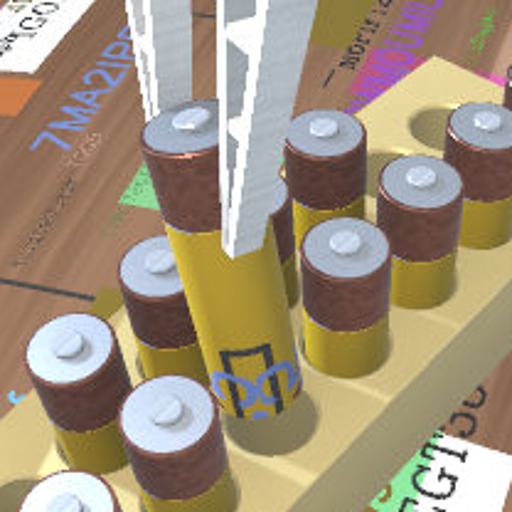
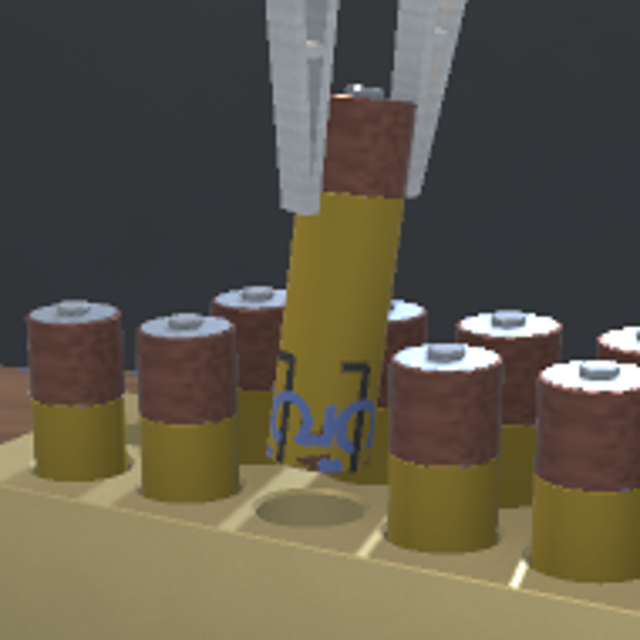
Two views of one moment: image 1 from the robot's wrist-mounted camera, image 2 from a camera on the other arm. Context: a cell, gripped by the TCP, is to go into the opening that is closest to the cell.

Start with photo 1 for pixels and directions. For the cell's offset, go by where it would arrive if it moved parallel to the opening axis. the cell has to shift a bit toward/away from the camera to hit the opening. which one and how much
toward, 2 mm

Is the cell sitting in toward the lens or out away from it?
out

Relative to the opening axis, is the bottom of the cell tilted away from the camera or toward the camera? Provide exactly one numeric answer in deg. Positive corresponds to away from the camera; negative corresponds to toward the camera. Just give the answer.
-8.9

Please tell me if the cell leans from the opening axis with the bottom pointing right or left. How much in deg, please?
4.5° right

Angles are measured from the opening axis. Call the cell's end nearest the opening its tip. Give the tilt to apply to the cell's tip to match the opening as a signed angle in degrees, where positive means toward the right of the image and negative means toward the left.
-4.5°

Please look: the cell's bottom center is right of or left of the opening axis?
Left

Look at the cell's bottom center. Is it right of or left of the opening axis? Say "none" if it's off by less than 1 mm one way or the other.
Left

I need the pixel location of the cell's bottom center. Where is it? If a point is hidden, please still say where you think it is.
(258, 388)

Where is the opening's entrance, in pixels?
(271, 414)

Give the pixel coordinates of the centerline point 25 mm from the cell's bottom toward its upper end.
(230, 270)

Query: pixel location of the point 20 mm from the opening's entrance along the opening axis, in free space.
(262, 340)

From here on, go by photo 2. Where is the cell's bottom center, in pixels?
(317, 463)

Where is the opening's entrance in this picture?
(310, 507)

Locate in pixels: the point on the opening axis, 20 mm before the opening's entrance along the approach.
(309, 368)

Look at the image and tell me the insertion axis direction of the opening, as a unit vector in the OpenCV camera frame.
[0.05, 0.95, 0.32]

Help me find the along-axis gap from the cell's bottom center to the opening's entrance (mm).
6

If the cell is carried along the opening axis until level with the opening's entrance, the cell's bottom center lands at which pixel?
(317, 502)

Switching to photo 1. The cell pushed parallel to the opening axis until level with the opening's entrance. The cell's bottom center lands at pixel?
(261, 408)
